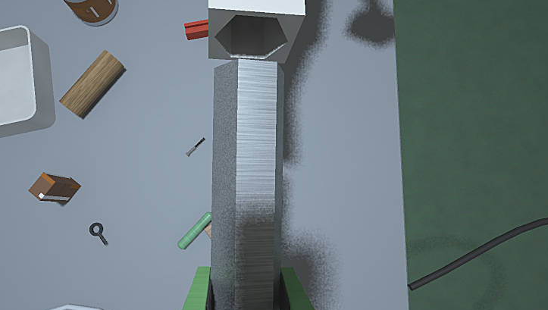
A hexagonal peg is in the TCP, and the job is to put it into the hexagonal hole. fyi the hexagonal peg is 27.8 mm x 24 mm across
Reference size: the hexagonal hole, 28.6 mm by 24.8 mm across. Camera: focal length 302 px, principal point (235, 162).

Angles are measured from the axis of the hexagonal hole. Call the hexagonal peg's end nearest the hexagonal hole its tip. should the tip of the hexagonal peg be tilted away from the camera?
yes

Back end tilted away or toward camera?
away

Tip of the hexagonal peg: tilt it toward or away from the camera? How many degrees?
Away, 14°

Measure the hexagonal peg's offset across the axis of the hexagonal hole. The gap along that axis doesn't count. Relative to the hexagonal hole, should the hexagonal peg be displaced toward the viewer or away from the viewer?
Toward the viewer

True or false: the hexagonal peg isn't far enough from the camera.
False
